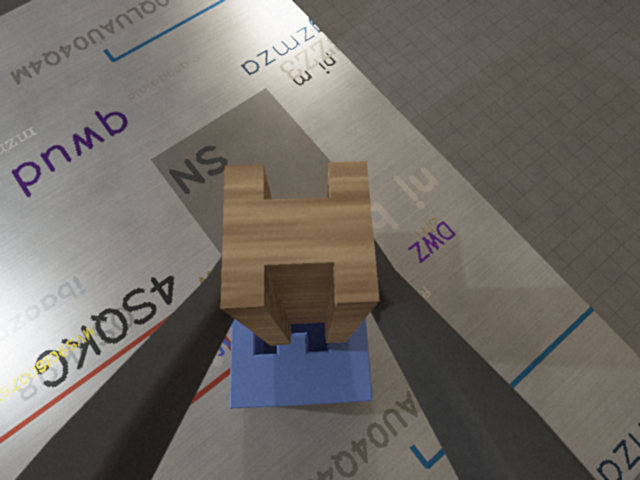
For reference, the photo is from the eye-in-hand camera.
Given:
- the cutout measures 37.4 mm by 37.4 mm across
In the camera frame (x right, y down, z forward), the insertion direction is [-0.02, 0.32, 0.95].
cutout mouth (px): (291, 315)
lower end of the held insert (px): (307, 306)
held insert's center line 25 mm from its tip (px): (306, 296)
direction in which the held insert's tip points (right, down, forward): [-0.02, 0.32, 0.95]
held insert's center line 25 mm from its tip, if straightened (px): (306, 296)
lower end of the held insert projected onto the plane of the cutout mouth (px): (307, 309)
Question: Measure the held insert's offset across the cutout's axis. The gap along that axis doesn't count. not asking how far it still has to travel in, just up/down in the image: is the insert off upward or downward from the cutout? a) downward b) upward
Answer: b
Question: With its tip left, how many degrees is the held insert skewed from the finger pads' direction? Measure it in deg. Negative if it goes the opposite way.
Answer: 0
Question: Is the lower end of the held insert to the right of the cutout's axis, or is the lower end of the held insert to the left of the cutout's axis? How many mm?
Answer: 8.4 mm right
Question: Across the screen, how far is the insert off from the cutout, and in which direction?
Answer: 8.4 mm to the right
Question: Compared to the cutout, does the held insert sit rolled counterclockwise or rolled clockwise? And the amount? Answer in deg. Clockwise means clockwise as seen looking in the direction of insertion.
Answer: 0 degrees
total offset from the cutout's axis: 8.9 mm
